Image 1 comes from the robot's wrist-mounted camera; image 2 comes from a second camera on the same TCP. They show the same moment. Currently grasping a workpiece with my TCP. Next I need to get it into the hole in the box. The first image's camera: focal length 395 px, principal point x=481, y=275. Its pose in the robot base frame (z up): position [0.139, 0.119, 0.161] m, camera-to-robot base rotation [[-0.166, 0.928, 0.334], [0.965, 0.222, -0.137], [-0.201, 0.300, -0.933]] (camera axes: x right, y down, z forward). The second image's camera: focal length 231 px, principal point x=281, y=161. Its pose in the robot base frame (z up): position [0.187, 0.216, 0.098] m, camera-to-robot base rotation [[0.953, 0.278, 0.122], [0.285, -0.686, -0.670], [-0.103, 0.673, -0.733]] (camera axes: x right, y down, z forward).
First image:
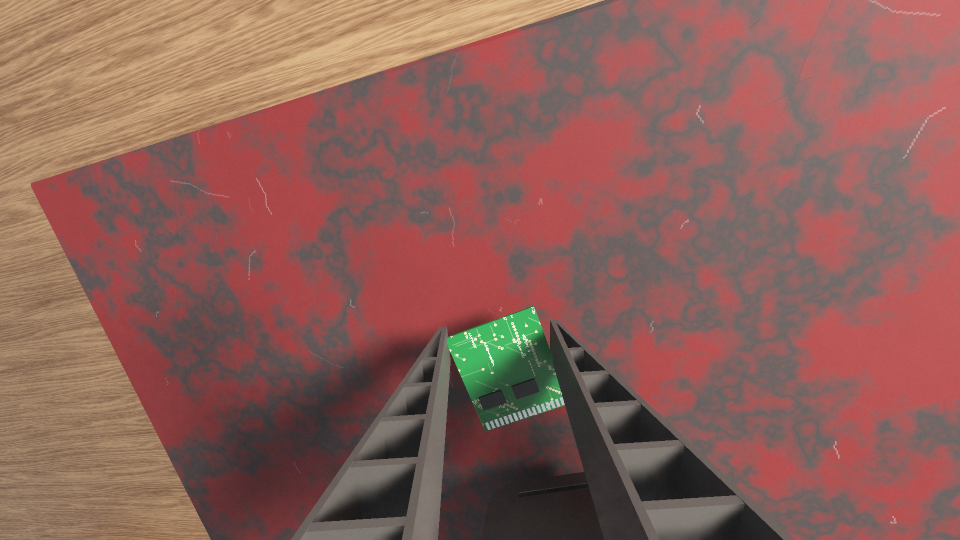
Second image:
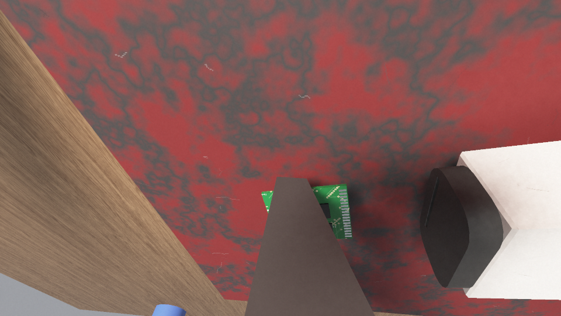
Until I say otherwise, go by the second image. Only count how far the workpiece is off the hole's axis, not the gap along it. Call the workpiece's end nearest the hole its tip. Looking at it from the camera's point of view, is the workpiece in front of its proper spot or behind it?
behind
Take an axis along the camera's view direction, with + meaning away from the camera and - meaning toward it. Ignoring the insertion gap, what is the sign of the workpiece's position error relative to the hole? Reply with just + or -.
+
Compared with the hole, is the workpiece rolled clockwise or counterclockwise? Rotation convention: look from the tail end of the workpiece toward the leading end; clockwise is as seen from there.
counterclockwise
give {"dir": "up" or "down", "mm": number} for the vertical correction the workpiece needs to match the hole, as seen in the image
{"dir": "up", "mm": 1.0}
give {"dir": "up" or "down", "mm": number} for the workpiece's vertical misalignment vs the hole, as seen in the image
{"dir": "down", "mm": 1.0}
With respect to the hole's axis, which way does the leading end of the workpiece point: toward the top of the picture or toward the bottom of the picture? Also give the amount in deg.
0 degrees
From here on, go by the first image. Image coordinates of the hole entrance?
x=559, y=489
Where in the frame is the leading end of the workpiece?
x=527, y=416
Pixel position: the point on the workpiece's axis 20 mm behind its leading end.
x=510, y=375
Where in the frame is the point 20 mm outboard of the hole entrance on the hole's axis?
x=544, y=451
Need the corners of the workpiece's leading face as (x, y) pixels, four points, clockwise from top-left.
x=485, y=429, x=569, y=401, x=570, y=403, x=485, y=432
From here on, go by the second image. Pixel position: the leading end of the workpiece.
x=349, y=212
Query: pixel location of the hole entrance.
x=431, y=205
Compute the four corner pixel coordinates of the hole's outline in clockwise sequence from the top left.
x=437, y=177, x=439, y=181, x=426, y=228, x=424, y=225
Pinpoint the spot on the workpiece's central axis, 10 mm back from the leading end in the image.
x=330, y=214
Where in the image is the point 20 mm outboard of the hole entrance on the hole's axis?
x=386, y=208
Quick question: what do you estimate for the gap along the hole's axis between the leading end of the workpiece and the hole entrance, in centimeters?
3.79
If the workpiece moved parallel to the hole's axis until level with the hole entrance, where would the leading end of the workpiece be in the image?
x=431, y=207
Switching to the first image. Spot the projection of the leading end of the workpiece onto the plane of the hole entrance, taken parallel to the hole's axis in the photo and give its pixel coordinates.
x=556, y=490
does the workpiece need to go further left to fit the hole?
no
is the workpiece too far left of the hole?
yes
